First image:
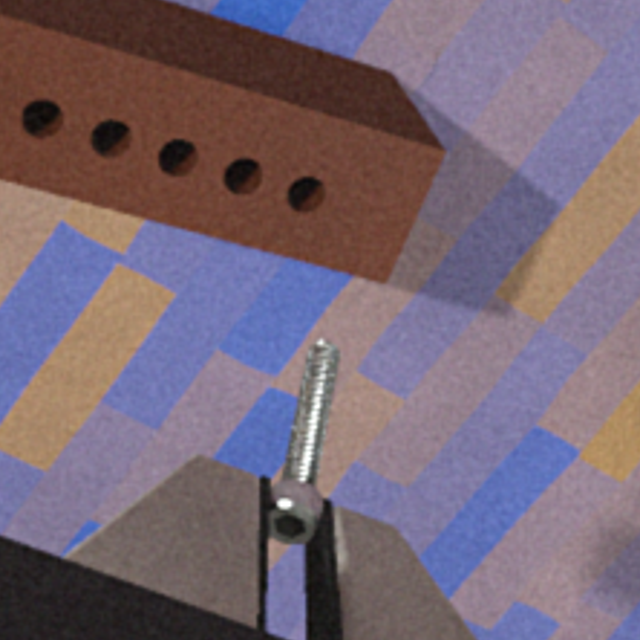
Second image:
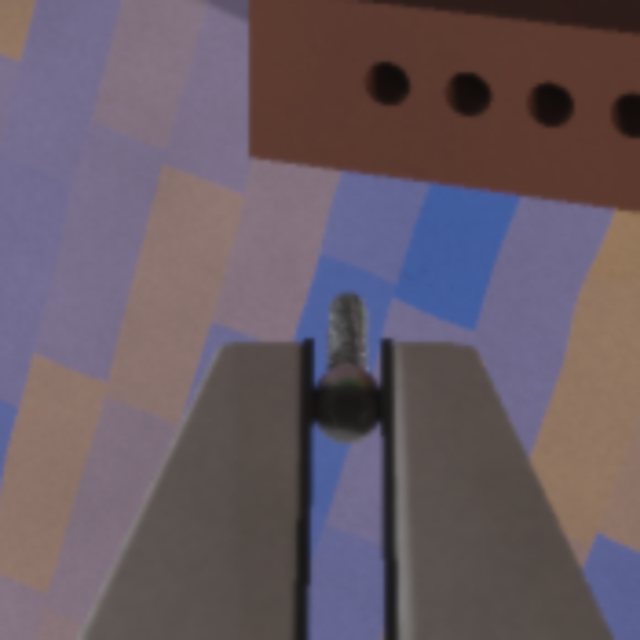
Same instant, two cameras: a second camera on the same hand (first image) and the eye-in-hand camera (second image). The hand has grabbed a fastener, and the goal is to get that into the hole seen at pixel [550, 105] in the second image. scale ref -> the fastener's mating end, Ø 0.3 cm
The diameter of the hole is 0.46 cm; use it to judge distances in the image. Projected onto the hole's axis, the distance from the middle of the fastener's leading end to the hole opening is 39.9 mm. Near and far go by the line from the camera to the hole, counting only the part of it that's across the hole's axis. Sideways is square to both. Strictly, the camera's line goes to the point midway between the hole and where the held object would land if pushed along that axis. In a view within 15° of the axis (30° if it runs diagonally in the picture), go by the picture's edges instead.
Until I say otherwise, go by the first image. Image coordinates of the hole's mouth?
[178, 157]

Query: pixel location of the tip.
[324, 352]

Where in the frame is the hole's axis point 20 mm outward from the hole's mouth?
[204, 239]

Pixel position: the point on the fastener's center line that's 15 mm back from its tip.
[302, 462]

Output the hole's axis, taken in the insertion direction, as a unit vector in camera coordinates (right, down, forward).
[-0.19, -0.45, 0.87]

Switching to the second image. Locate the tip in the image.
[347, 310]

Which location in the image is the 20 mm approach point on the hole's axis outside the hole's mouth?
[505, 200]

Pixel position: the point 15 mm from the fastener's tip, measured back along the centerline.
[347, 374]

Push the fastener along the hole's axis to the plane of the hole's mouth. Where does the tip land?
[463, 102]

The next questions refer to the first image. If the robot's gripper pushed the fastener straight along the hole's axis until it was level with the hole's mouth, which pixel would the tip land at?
[249, 170]

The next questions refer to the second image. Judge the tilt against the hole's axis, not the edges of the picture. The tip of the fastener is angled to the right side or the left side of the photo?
It is angled to the left side.

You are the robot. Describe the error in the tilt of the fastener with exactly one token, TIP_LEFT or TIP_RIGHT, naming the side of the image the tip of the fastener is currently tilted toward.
TIP_LEFT

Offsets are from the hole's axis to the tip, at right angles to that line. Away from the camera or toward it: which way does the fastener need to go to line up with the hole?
toward

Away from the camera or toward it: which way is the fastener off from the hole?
away

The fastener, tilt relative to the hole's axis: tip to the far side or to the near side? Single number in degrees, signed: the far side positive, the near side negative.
17.9

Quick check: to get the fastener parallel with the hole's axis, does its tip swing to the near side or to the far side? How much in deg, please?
17.9° to the near side
